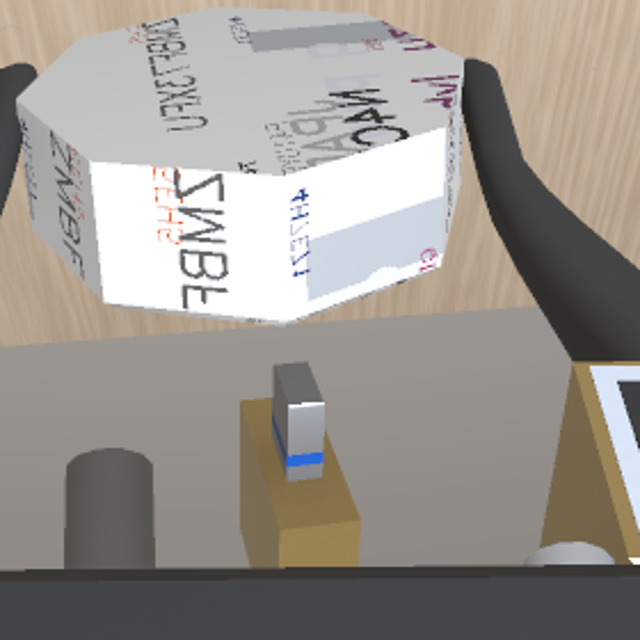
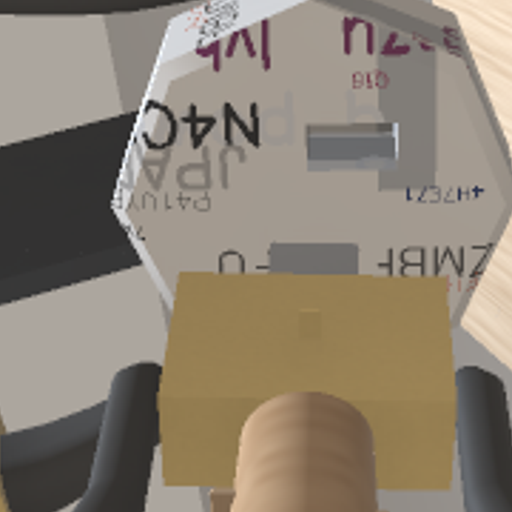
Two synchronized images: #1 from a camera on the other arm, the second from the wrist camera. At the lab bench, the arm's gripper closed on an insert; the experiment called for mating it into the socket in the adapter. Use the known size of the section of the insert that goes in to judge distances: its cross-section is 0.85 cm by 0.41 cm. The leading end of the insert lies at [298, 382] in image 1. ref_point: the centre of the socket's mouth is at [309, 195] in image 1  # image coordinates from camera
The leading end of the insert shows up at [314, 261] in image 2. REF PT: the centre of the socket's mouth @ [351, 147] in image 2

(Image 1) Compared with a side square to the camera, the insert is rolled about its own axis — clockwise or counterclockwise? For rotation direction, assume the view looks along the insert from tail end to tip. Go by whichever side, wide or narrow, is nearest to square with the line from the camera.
Clockwise

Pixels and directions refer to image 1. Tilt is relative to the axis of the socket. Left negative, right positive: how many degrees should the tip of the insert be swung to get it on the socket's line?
-3°

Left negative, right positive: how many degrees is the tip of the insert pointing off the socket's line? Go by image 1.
3°

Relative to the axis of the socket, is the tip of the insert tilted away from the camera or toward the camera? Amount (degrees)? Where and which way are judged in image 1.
Away, 1°

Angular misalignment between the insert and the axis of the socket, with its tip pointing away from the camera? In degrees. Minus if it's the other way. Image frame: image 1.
1

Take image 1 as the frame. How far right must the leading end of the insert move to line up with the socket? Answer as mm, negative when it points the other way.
1.7

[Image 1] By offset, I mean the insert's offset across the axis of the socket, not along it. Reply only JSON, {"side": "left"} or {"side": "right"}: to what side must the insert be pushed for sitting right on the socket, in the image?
{"side": "right"}

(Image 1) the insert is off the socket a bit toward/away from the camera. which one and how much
toward, 4.1 mm

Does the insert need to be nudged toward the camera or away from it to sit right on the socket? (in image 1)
Away from it
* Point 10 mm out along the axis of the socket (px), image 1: [311, 274]
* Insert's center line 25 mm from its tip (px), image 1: [293, 555]
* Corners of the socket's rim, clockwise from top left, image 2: [305, 124], [396, 122], [396, 169], [307, 171]
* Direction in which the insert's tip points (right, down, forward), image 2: [0.00, -0.60, 0.80]
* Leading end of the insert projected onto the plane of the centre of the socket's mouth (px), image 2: [317, 168]
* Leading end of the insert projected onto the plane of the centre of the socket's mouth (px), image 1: [294, 213]
